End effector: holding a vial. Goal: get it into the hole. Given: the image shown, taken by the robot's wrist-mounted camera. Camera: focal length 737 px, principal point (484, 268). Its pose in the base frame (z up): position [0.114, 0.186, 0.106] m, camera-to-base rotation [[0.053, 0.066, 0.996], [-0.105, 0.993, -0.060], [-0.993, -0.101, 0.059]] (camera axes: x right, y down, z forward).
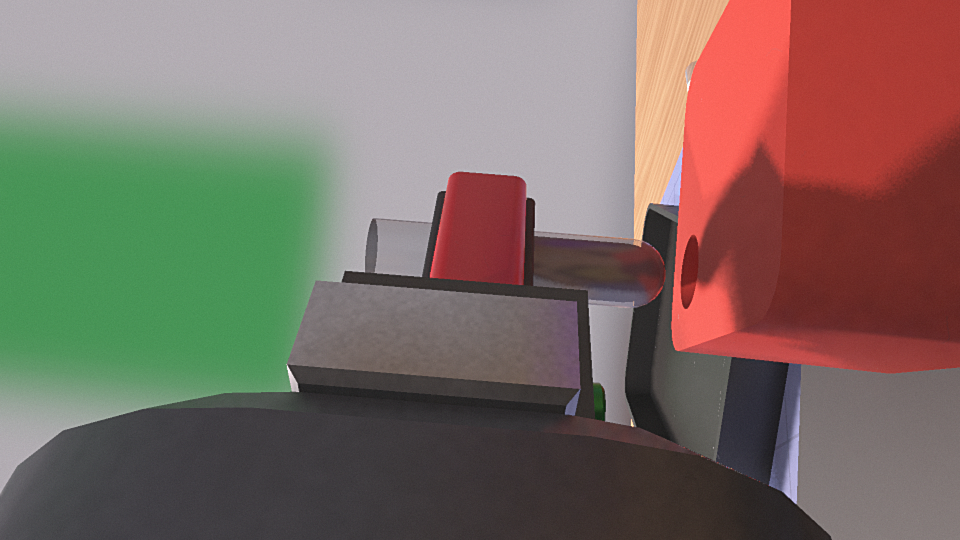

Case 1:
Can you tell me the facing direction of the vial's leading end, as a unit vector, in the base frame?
[0.04, -0.02, -1.00]
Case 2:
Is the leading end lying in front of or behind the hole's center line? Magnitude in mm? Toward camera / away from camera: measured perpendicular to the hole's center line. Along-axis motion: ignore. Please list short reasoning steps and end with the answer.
Leading end at (663, 276), hole at (689, 271)
Gap along the axis ≈ 4.3 mm
Pushed straight in, it lands at (692, 278)
Its miss has a component of 3.6 px toward the viewer
Scale that way ≈ 1.41 px/mm
Offset = 3.6 / 1.41 = 2.6 mm
Answer: in front, 2.6 mm
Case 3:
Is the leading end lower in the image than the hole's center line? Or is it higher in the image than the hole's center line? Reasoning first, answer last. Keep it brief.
Leading end at (663, 276), hole at (689, 271)
Gap along the axis ≈ 4.3 mm
Pushed straight in, it lands at (692, 278)
Its miss has a component of 6.7 px toward the bottom of the picture
Scale that way ≈ 6.41 px/mm
Offset = 6.7 / 6.41 = 1.0 mm
Answer: lower
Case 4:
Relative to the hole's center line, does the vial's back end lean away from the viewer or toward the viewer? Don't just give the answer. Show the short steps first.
Leading end at (663, 276)
30 mm back along its center line: (470, 260)
If it were straight, that would be at (471, 256)
The difference has a component of 0.7 px toward the viewer
At about 0.5 px/mm, that's 0.7 / 0.5 = 1.4 mm
Its back end leans asin(1.4 / 30) = 3° that way, so its leading end points away from the viewer
Answer: toward
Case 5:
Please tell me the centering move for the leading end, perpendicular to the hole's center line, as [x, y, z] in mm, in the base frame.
[2.5, -1.2, 0.0]
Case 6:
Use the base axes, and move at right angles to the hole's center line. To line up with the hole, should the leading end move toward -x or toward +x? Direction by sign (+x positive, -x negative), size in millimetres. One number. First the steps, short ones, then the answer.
Move toward the bottom of the picture ≈ -1.0 mm, along [0.08, 1.00, 0.00]
Move away from the viewer ≈ 2.5 mm, along [1.00, -0.08, 0.00]
x: -1.0 × 0.08 + 2.5 × 1.0 = 2.4 mm
Answer: 2.4
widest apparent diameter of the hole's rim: 75 px
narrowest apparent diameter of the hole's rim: 16 px
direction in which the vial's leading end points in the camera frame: [1.00, 0.08, -0.01]
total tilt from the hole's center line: 3°
